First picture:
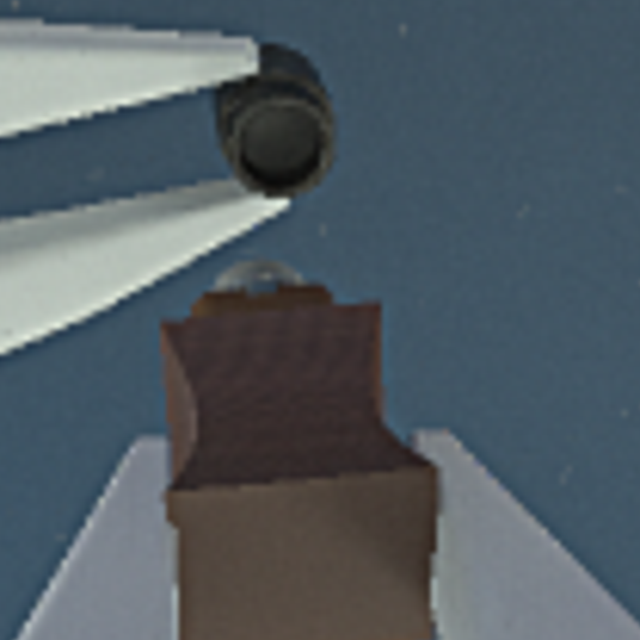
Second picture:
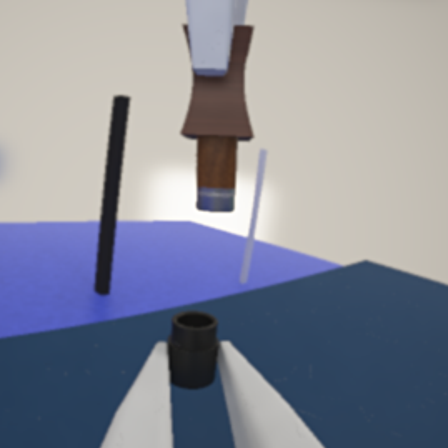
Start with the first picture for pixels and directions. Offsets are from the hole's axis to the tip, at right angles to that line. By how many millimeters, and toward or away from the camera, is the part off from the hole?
4.7 mm away from the camera.
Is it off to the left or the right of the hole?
left
